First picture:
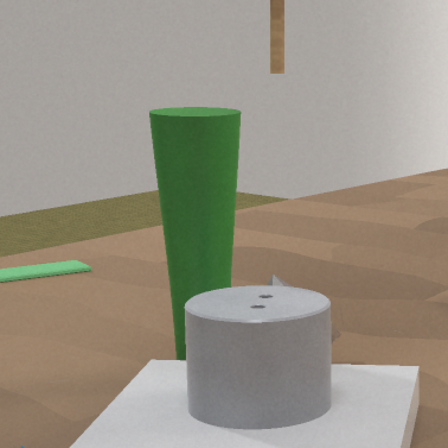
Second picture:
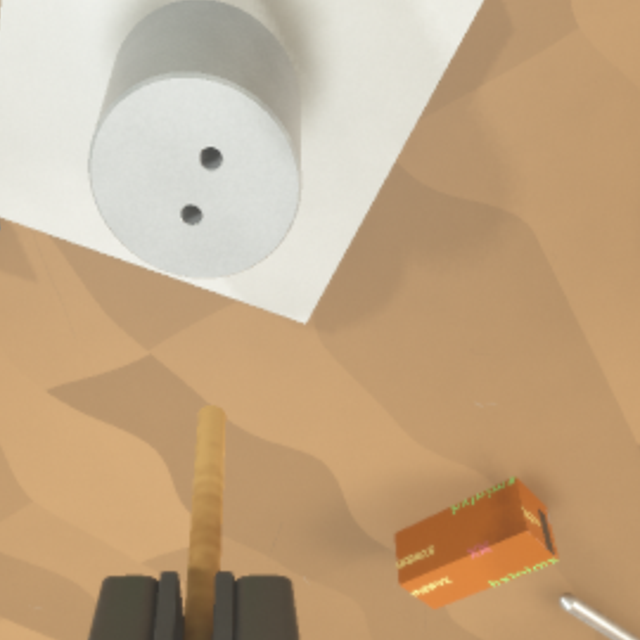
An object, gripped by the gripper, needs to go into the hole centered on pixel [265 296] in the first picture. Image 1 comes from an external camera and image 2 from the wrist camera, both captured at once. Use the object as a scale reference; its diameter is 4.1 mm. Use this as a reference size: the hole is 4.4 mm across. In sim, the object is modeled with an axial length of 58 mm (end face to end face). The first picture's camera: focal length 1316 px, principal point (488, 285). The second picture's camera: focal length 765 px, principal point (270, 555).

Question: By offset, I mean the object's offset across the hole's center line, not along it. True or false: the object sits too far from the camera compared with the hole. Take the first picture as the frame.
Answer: False
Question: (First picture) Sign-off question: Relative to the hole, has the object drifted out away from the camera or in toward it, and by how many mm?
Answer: In toward the camera, 2 mm
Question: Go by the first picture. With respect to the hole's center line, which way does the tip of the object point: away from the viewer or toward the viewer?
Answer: Toward
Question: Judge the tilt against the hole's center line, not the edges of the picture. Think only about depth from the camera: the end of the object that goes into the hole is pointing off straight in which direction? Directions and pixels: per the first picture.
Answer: Toward the camera
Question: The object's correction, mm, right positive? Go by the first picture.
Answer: -4 mm
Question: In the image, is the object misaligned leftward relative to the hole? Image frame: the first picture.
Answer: No
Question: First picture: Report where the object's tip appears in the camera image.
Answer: (277, 73)
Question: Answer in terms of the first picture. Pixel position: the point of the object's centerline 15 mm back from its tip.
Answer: (277, 20)
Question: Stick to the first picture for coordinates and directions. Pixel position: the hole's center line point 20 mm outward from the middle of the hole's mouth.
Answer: (264, 230)
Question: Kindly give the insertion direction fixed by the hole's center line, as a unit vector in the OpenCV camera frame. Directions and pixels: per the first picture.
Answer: [-0.02, 0.97, 0.23]
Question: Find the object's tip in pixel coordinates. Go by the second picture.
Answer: (212, 416)
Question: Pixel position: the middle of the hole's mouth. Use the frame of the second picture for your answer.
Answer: (211, 159)
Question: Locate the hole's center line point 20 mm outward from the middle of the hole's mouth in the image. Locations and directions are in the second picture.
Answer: (204, 218)
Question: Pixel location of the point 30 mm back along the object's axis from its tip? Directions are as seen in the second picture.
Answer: (203, 579)
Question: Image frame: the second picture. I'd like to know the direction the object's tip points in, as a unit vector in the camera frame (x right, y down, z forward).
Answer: [-0.01, -0.78, 0.62]
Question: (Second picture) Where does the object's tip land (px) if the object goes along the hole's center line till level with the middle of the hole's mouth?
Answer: (232, 173)
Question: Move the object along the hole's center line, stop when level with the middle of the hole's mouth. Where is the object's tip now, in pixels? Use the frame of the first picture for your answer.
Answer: (280, 297)
